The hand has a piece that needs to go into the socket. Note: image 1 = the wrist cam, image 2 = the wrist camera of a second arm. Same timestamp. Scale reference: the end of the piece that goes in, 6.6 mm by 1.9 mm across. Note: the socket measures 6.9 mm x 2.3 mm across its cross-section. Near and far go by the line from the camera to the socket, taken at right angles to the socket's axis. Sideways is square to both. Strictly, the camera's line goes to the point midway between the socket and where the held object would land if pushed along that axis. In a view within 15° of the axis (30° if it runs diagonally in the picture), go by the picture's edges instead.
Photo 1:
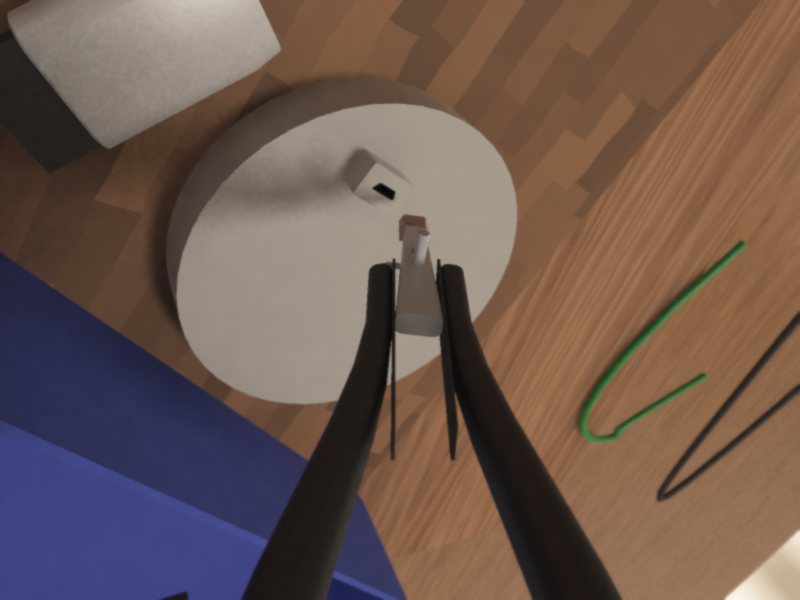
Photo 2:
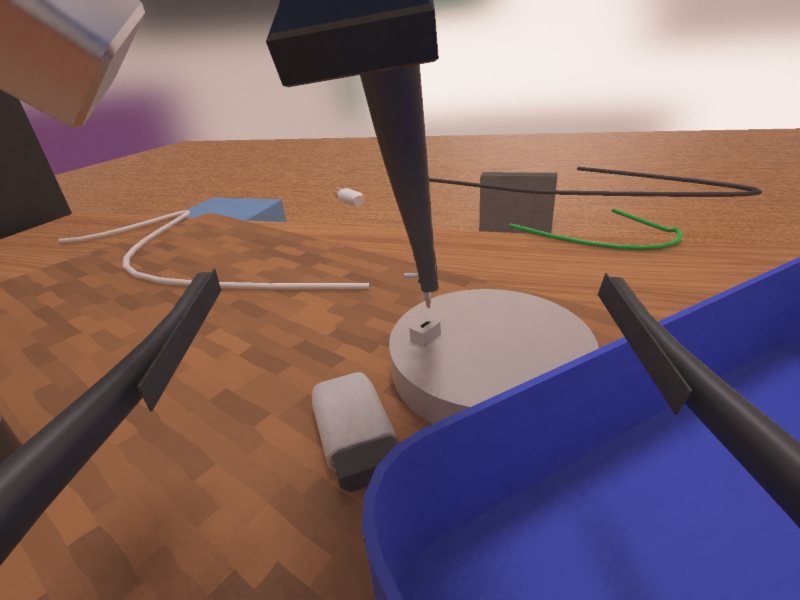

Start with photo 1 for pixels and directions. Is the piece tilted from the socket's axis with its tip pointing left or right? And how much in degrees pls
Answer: Right, 17°
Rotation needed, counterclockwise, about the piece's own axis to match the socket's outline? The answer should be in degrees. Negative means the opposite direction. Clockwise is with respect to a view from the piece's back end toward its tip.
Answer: -32
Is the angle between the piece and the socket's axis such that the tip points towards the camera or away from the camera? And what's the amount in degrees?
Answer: Away, 18°
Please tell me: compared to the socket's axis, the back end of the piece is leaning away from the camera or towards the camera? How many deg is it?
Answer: Towards, 18°
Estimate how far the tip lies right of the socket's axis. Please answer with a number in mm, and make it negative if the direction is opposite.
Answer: 1
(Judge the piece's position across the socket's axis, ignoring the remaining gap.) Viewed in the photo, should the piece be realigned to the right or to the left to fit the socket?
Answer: Left
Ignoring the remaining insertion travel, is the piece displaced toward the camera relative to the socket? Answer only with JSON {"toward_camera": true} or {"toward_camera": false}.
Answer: {"toward_camera": false}
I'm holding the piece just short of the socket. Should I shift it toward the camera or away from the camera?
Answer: I should shift it toward the camera.
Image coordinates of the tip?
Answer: [413, 219]
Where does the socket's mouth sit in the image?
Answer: [385, 191]
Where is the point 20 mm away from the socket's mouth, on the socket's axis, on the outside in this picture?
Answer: [423, 237]
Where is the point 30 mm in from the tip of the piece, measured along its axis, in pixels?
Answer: [417, 298]
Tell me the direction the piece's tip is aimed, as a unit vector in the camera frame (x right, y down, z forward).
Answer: [-0.01, -0.59, 0.81]
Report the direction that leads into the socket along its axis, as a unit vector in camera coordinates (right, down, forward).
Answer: [-0.41, -0.61, 0.68]
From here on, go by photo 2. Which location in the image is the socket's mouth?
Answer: [425, 324]
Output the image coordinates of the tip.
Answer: [428, 303]
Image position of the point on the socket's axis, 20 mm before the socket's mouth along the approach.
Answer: [423, 287]
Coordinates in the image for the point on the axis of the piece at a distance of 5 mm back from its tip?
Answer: [427, 297]
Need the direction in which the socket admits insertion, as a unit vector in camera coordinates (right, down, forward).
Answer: [0.07, 0.87, 0.50]
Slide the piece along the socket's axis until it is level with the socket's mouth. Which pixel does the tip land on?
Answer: [429, 321]
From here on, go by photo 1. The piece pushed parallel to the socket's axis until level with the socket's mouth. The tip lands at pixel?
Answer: [395, 197]
